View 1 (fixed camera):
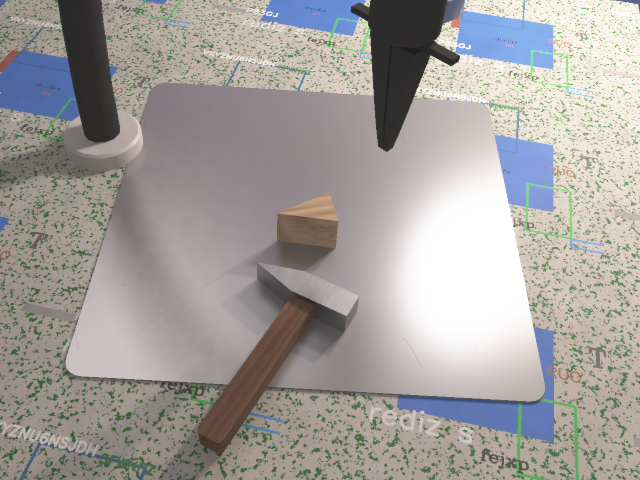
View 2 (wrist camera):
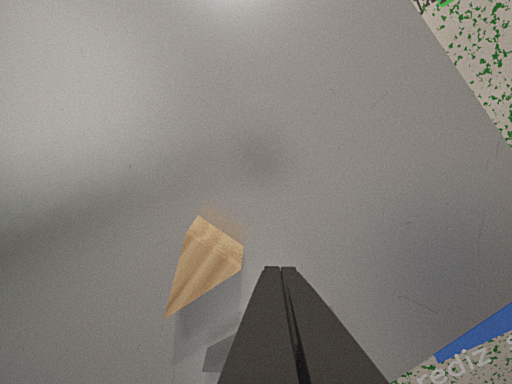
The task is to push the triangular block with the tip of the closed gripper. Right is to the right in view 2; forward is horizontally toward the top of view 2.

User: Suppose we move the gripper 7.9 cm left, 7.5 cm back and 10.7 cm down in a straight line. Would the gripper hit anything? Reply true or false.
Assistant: true
